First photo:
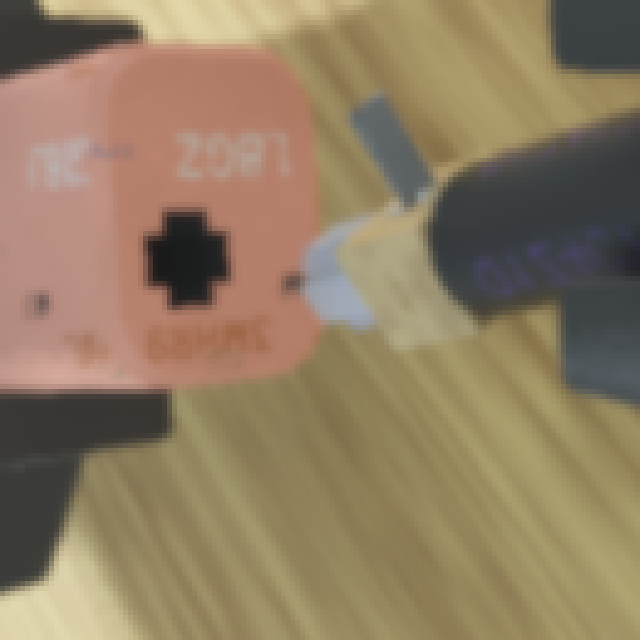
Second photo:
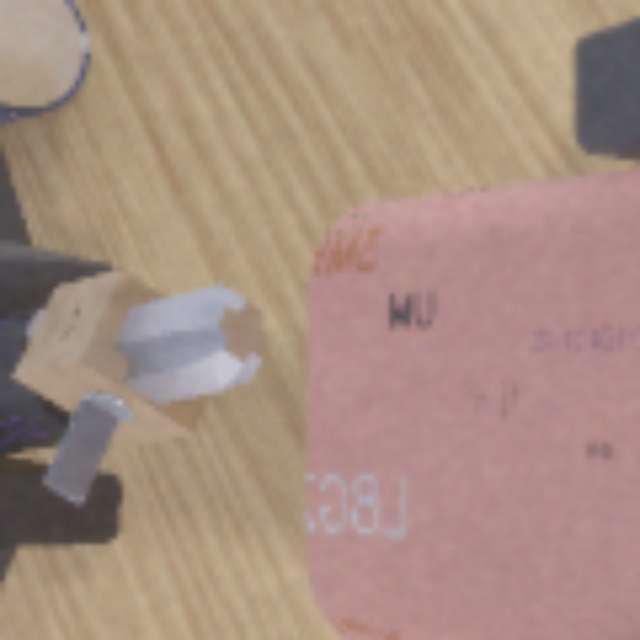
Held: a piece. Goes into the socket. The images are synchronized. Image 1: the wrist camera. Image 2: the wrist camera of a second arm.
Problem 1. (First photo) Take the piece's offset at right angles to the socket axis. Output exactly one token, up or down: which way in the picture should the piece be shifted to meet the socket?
up
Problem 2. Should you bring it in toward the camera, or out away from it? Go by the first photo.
In toward the camera
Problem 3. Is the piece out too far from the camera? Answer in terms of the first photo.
Yes
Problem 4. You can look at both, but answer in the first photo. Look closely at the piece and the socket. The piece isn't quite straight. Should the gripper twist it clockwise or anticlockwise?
clockwise
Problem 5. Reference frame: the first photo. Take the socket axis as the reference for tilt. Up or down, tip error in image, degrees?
Down 6°
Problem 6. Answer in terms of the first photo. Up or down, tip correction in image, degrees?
Up 6°
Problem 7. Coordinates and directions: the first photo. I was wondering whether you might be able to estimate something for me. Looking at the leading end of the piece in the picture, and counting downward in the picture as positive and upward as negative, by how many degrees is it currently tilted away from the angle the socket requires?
+6°
